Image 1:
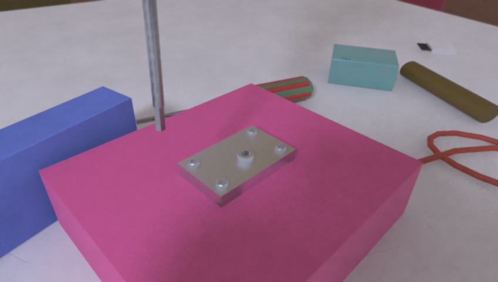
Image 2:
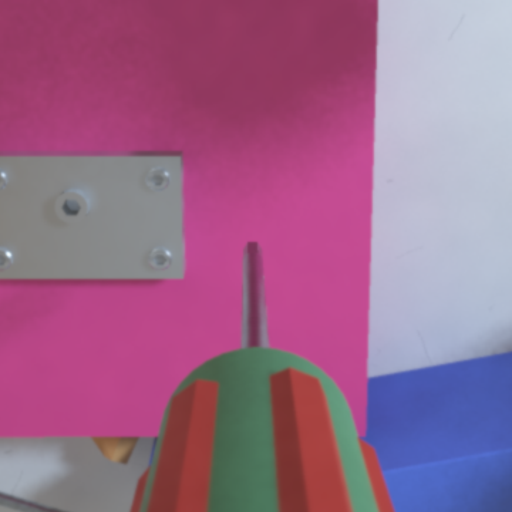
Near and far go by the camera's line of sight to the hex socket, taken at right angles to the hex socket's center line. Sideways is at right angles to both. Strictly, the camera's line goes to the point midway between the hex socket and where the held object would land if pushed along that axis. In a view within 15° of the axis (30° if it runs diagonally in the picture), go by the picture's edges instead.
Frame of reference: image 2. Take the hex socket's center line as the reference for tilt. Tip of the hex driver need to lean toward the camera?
Yes
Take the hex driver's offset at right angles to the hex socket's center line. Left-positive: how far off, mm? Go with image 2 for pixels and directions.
-39.8 mm
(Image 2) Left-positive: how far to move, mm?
39.8 mm
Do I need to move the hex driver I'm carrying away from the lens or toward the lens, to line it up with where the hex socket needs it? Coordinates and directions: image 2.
I need to move it away from the lens.
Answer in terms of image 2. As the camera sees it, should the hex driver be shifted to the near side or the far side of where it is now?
the far side
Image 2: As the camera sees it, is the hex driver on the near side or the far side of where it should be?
the near side
